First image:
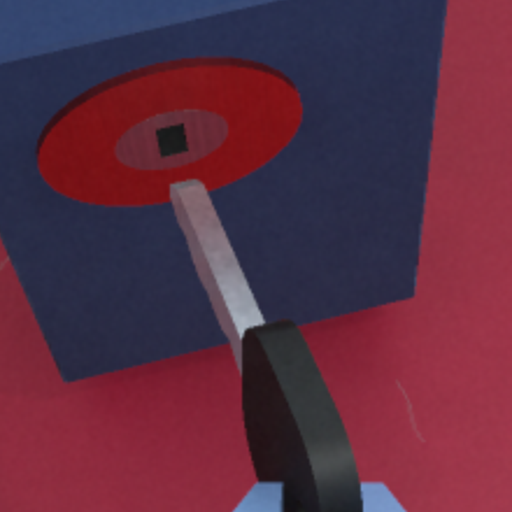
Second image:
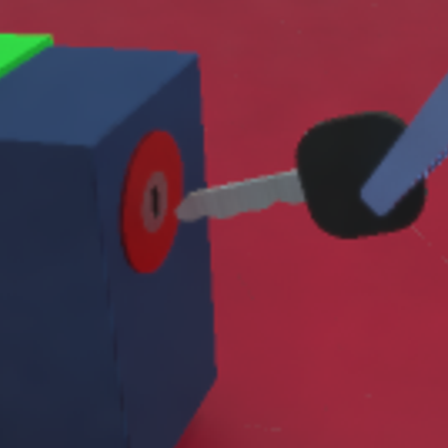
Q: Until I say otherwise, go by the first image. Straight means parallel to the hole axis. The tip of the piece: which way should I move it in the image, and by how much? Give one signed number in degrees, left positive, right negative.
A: -6.5°

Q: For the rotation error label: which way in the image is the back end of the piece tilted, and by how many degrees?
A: Right, 6.5°

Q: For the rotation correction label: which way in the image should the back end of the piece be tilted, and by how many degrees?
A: Left, 6.5°

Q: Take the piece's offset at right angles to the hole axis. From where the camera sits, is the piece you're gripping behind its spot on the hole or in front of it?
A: Behind

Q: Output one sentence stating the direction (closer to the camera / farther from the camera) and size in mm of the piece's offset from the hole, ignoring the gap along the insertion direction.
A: The piece is 1.5 mm farther from the camera.

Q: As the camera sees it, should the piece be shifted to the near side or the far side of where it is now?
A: the near side

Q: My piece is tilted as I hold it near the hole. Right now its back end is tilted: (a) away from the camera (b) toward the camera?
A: b

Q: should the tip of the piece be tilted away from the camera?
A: no

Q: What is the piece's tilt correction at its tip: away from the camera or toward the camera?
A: The tip needs 17.4° toward the camera.

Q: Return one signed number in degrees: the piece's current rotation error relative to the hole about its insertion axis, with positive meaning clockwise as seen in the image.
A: 7.9

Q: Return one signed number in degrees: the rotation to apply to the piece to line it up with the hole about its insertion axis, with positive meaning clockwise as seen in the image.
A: -7.9
